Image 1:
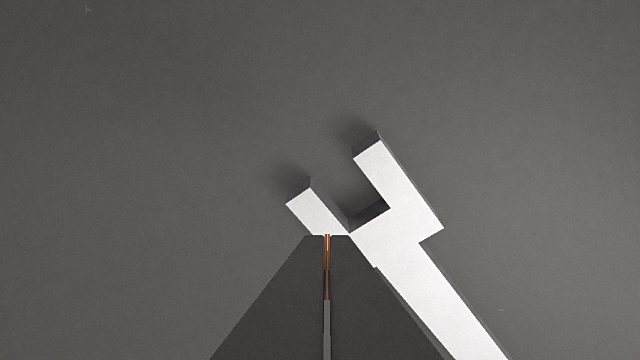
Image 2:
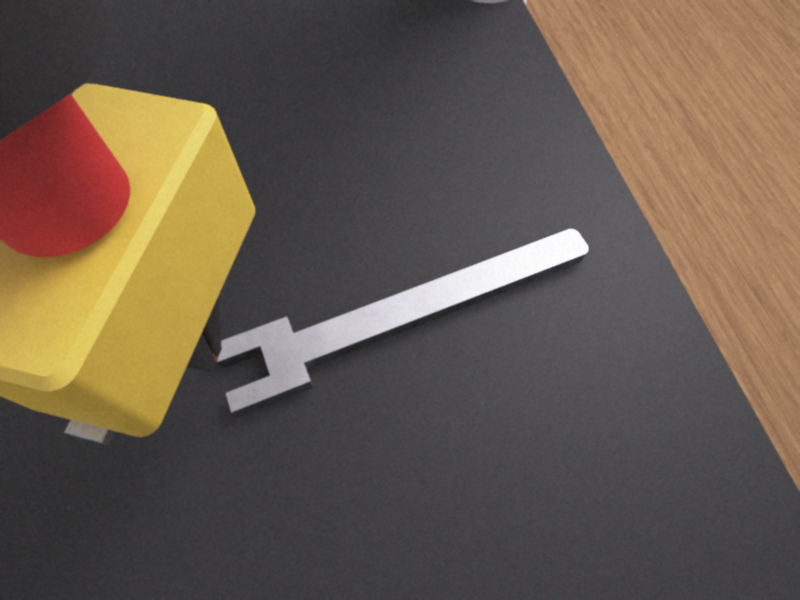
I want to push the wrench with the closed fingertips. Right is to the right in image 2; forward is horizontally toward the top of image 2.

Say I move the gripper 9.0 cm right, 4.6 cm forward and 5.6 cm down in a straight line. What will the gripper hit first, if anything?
The wrench
